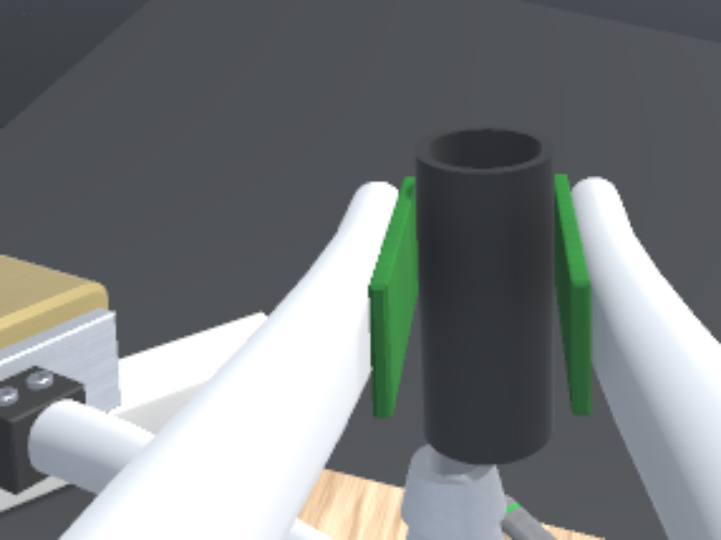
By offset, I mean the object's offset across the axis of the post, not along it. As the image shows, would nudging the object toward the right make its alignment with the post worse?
Yes
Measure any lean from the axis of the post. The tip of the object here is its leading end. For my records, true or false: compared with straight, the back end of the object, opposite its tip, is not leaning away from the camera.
True
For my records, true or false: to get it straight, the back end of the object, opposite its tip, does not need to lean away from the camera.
False
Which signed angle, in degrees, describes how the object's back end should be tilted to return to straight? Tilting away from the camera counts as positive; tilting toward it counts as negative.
+4°
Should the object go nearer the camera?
Yes
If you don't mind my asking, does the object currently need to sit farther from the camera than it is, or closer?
closer
